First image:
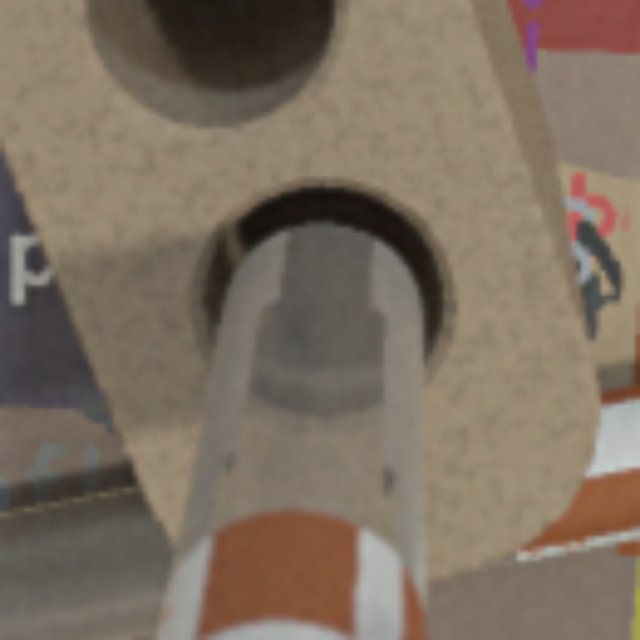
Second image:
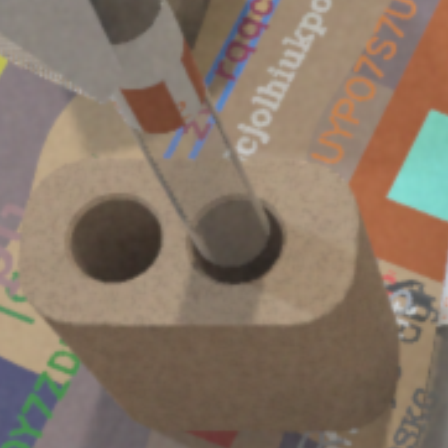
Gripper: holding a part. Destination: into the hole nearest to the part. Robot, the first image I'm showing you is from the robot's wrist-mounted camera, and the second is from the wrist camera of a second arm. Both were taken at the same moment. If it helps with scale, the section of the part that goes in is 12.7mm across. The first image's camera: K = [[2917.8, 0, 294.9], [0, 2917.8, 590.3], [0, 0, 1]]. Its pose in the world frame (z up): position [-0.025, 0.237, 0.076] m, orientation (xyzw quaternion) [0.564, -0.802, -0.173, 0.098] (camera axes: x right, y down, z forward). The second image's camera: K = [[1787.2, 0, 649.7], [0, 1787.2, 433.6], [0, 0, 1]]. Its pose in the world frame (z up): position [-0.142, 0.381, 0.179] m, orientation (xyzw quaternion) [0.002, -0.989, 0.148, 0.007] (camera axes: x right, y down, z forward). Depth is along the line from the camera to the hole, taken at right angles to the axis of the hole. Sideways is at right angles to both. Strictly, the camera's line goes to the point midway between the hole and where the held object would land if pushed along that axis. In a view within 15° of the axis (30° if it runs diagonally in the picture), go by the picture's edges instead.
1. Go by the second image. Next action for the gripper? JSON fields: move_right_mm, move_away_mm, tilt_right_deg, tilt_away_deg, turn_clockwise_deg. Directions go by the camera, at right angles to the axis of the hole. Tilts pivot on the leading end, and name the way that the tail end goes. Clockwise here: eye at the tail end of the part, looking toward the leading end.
{"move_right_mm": 0.0, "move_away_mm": -0.1, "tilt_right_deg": 0, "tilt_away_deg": 0, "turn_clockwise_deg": 0}
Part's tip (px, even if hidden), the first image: [323, 316]
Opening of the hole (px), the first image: [322, 307]
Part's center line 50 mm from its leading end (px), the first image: [293, 630]
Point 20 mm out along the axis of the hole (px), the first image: [313, 410]
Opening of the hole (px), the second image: [236, 239]
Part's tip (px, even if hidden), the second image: [233, 234]
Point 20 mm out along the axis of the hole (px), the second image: [210, 190]
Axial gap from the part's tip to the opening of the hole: 0.002 m
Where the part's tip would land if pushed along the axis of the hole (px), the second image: [235, 239]
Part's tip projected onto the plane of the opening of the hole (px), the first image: [324, 305]

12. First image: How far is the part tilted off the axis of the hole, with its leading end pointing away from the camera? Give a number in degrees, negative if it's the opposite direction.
0
